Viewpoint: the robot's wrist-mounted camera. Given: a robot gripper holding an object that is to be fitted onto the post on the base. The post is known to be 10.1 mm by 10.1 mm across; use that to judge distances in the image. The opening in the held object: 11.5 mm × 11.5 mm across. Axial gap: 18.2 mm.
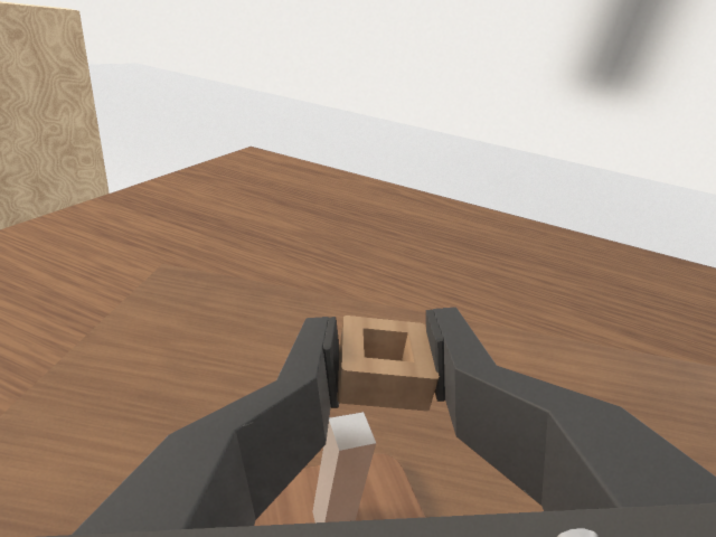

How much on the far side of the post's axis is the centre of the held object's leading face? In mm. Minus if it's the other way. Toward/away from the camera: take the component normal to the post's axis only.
3
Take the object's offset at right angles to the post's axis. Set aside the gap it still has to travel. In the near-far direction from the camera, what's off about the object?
It's too far from the camera.
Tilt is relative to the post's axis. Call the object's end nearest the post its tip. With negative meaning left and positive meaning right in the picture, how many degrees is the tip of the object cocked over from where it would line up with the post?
1.8°
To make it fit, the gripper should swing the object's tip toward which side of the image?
Left
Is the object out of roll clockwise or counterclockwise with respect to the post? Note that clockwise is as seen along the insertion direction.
Clockwise
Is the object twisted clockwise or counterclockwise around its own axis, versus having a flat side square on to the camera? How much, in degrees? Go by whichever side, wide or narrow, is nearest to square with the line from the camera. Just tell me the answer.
Counterclockwise, 11.2°
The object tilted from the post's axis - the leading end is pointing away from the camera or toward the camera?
Toward
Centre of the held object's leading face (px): [380, 376]
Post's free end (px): [351, 430]
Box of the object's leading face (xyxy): [336, 345, 430, 412]
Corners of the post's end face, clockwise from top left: [328, 418], [363, 412], [376, 443], [339, 450]
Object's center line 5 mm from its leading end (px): [384, 360]
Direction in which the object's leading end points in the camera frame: [-0.13, 0.88, 0.46]
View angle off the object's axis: 49.8°
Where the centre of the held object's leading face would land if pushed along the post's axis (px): [369, 424]
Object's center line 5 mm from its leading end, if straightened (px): [384, 361]
